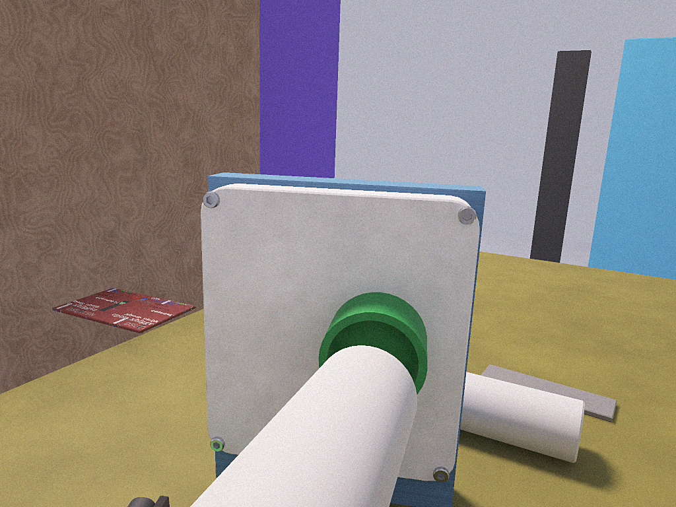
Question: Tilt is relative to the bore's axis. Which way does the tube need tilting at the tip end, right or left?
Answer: Left
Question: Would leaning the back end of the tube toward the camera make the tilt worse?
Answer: Yes
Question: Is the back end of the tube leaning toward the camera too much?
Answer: Yes
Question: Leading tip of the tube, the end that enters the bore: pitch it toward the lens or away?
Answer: Toward the lens
